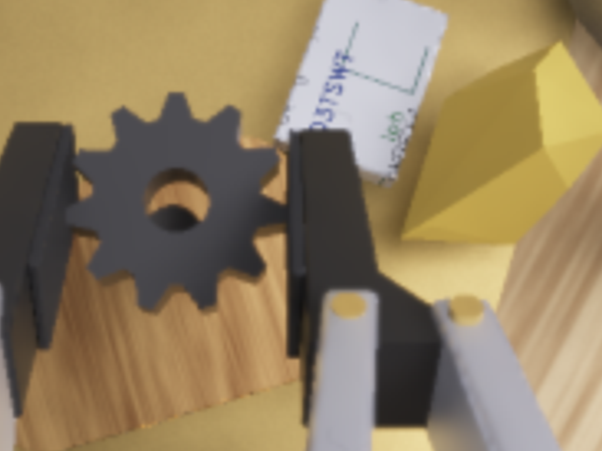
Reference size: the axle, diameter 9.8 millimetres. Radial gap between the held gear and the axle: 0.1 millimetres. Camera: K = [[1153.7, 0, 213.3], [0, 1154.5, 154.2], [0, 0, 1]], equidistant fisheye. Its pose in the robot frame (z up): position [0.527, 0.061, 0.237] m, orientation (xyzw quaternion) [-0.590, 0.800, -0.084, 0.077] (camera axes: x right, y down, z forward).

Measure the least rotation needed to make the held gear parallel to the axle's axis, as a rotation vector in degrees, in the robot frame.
[0, 0, 0]

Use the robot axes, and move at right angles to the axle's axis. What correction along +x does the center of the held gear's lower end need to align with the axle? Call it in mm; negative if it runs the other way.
-2.8

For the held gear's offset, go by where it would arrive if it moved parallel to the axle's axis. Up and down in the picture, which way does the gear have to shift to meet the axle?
Down

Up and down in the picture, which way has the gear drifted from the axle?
Up

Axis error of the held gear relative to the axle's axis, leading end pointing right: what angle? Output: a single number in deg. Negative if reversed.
0

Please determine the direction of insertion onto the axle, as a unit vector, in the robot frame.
[0.00, 0.00, -1.00]
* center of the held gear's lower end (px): [180, 212]
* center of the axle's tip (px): [172, 233]
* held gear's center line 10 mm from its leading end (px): [176, 201]
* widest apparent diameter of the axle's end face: 60 px
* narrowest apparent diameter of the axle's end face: 59 px
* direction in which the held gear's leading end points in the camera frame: [0.02, 0.22, 0.97]
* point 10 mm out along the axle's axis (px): [169, 223]

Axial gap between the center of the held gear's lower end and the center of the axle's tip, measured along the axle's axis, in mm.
Hard to tell when looking along the axis: roughly 0 to 18 mm. A look from the side would help.
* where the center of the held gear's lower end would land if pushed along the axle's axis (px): [180, 213]
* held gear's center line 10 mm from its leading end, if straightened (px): [176, 201]
